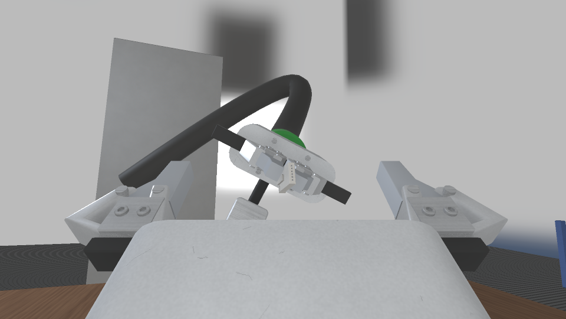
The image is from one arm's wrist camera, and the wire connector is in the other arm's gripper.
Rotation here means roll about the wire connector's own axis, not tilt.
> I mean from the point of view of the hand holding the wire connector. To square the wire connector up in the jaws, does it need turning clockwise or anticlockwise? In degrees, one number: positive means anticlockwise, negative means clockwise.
+25

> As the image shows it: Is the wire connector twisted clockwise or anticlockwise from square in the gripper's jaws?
anticlockwise
